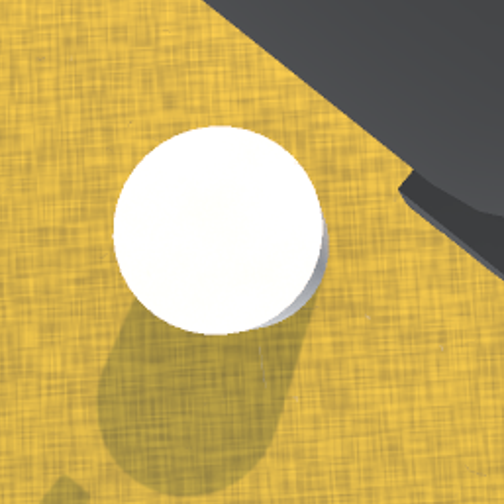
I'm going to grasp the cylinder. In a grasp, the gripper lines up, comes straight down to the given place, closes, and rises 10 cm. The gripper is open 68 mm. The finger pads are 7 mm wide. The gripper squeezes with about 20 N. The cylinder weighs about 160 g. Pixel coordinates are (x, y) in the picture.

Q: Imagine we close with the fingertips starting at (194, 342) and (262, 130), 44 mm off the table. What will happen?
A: It's held firmly, and lifts cleanly.
